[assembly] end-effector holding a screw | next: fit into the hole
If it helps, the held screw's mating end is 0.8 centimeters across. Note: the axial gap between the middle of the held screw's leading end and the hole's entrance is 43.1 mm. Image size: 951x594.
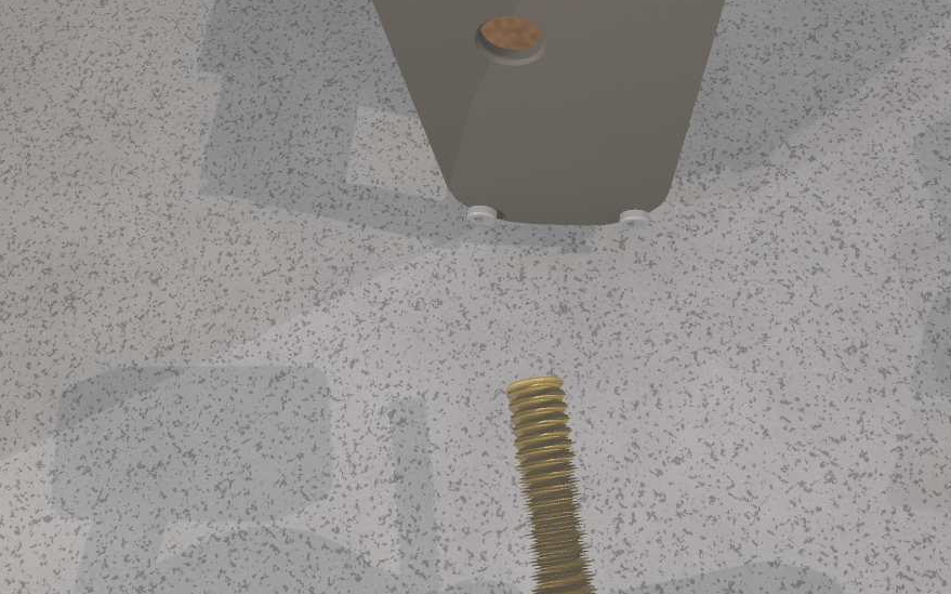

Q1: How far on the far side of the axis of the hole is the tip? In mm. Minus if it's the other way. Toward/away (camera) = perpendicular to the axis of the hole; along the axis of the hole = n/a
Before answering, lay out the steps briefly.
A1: Tip at [534, 383], hole at [510, 42]
Gap along the axis ≈ 43.1 mm
Pushed straight in, it lands at [552, 103]
Its miss has a component of 57.4 px away from the camera
Scale that way ≈ 4.43 px/mm
Offset = 57.4 / 4.43 = 13.0 mm
Answer: +13.0

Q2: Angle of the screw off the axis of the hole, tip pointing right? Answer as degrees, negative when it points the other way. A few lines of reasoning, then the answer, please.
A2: Tip at [534, 383]
20 mm back along its center line: [557, 542]
If it were straight, that would be at [523, 543]
The difference has a component of 33.3 px right
At about 8.13 px/mm, that's 33.3 / 8.13 = 4.1 mm
Its rear end leans asin(4.1 / 20) = 12° that way, so its tip points left
Answer: -12

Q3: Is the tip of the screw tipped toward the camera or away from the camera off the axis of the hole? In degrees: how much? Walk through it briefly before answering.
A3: If it were straight, the screw would be seen about 80° from end-on
It's seen about 78° from end-on
Its rear end leans 80 - 78 = 2° toward the camera, so its tip points away from the camera
Answer: Away, 2°

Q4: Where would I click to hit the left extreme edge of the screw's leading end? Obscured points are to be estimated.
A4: [505, 386]

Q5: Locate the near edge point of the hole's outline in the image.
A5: [511, 19]

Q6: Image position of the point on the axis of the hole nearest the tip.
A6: [481, 358]
